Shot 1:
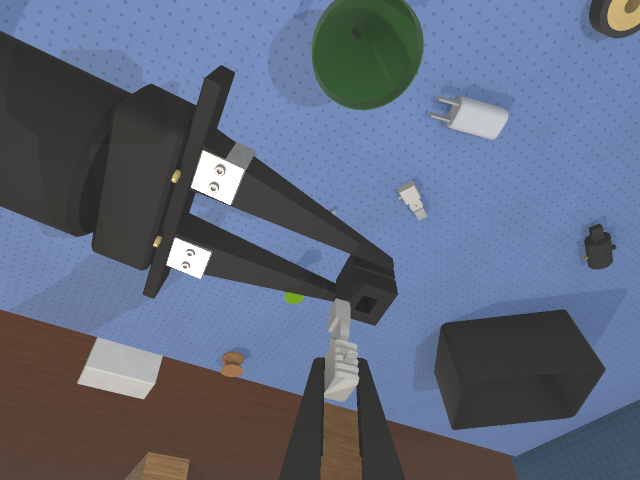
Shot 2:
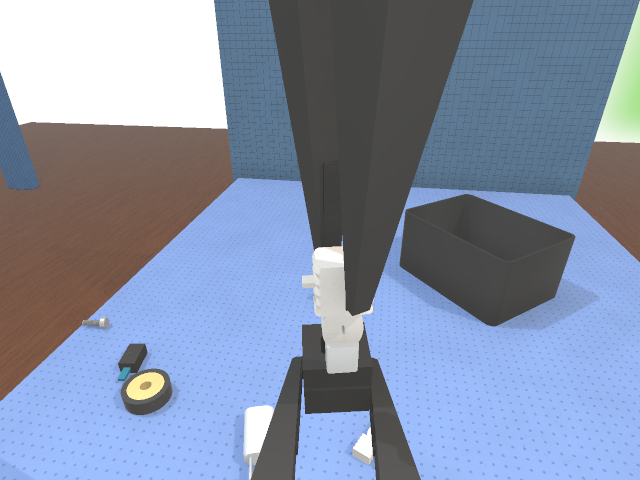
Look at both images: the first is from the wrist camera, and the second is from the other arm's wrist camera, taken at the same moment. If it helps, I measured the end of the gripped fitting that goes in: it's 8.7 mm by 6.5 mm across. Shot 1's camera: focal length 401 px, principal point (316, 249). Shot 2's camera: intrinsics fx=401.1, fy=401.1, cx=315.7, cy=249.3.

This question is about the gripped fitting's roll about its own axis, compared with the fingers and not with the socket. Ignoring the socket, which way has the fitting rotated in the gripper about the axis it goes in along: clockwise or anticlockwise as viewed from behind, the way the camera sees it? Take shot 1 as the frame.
clockwise

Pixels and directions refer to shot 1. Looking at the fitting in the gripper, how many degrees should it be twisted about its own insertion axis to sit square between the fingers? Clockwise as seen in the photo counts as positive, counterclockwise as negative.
-22°

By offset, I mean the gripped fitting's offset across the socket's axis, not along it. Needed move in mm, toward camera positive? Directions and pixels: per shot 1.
-5.0 mm

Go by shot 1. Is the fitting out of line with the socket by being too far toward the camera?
Yes

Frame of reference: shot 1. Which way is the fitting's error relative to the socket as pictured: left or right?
Left

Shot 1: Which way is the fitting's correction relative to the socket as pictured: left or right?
Right
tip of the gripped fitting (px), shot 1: (339, 306)
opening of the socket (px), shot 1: (366, 304)
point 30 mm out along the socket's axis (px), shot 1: (371, 363)
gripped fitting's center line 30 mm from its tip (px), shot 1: (339, 368)
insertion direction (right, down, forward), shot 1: [0.04, -0.62, 0.79]
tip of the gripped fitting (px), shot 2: (341, 363)
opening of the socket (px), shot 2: (335, 344)
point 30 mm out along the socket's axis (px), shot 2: (336, 270)
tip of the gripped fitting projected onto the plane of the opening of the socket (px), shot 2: (340, 376)
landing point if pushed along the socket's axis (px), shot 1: (339, 297)

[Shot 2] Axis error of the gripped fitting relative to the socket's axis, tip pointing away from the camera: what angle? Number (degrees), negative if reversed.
0
